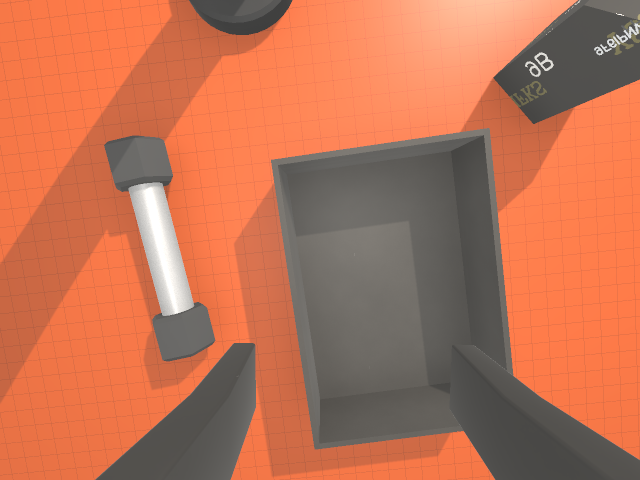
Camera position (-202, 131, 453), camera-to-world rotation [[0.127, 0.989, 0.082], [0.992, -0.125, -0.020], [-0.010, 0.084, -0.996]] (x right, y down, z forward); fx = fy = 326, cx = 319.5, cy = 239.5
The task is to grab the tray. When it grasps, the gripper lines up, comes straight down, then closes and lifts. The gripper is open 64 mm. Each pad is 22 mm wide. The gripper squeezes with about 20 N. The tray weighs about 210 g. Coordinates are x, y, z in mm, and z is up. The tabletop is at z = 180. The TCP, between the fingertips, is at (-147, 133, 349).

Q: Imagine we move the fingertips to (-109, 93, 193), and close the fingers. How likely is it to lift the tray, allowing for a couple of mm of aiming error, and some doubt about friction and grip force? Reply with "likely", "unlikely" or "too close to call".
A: likely
